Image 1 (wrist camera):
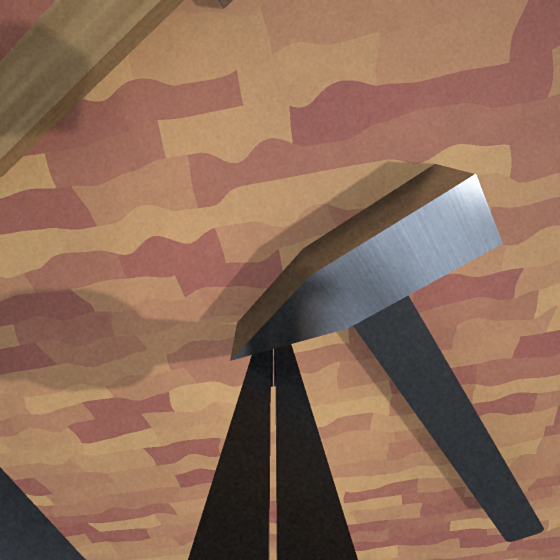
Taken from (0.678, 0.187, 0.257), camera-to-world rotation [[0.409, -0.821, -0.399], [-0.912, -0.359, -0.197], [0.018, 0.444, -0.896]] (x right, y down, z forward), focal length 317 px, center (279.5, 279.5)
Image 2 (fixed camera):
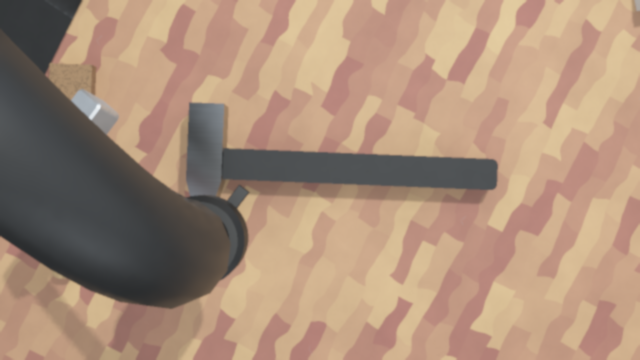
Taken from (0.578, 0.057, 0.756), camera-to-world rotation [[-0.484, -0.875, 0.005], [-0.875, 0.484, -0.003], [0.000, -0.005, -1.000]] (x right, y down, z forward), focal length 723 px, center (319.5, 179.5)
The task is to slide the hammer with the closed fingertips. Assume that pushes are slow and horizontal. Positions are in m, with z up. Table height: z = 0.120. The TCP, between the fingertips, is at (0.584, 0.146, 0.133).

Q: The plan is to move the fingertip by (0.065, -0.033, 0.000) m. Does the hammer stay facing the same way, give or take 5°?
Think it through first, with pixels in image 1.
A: The push goes from (273, 353) to (404, 267).
In image 1, it goes mostly right.
The center of mass is at (377, 290).
The push's line passes through the center of mass.
Pushing right, through the center of mass, slides it with almost no turn.
Answer: Yes
